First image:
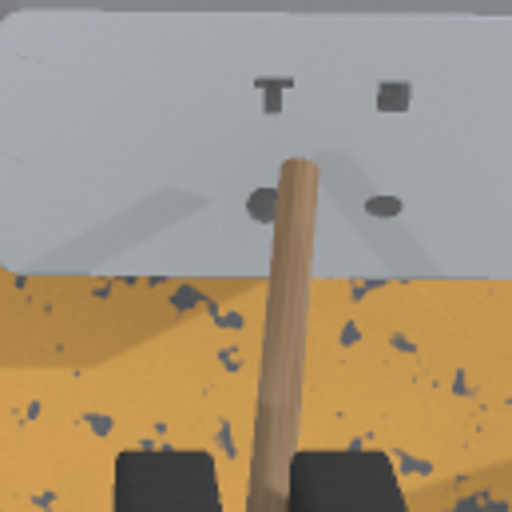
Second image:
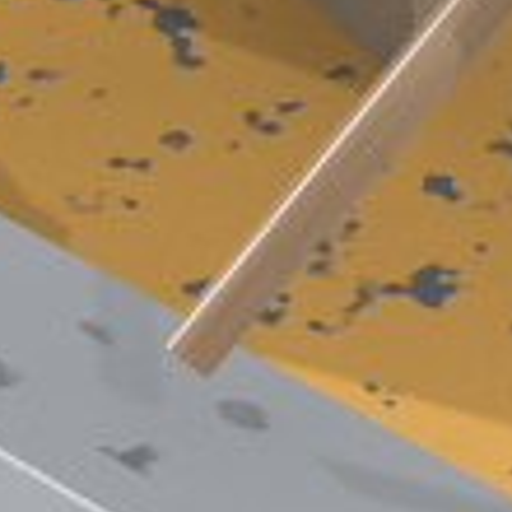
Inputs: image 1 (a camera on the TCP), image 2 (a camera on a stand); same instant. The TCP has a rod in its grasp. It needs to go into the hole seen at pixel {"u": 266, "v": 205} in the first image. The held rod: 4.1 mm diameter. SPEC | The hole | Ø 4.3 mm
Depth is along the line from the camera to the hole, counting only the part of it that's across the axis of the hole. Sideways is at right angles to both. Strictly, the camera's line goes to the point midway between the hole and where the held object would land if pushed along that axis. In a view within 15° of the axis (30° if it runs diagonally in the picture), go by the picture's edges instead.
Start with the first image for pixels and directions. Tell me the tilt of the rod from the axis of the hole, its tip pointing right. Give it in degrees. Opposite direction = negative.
19
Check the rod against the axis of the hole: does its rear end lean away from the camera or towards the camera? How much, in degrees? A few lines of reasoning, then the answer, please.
Tip at [299, 170]
30 mm back along its center line: [276, 427]
If it were straight, that would be at [353, 312]
The difference has a component of 111.6 px away from the camera
At about 9.73 px/mm, that's 111.6 / 9.73 = 11.5 mm
Its rear end leans asin(11.5 / 30) = 23° that way, so its tip points towards the camera
Answer: away, 23 degrees
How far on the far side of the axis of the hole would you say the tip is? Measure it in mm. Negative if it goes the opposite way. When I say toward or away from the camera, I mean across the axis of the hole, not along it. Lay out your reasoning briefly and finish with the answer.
The first image: tip at [299, 170], hole at [266, 205]
The second image: tip at [184, 359], hole at [247, 415]
Let g be the gap along the axis, d the offset away from the first image's camera, and s the offset to the right in the first image
s ≈ 4.6 mm
In the first image it looks -2.5 mm out along the axis: 0.45 g + 0.89 d - 0.03 s = -2.5
In the second image it looks 2.5 mm out along the axis: 0.9 g + 0.42 d + 0.06 s = 2.5
Solving: g = 4.9 mm, d = -5.1 mm
Answer: -5.1
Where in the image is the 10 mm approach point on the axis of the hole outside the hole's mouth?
[279, 247]
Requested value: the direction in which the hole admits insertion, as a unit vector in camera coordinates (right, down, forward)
[0.00, -0.33, 0.95]
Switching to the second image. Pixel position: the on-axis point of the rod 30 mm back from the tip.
[463, 23]
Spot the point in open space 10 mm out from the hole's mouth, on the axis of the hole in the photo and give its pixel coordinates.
[284, 292]
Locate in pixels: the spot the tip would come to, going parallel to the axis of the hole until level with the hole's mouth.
[166, 419]
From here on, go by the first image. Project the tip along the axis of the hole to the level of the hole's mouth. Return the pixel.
[292, 152]
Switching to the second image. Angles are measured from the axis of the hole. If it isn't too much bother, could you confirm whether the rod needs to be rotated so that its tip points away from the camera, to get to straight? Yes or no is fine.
Yes
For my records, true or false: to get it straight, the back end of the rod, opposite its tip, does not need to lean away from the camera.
True
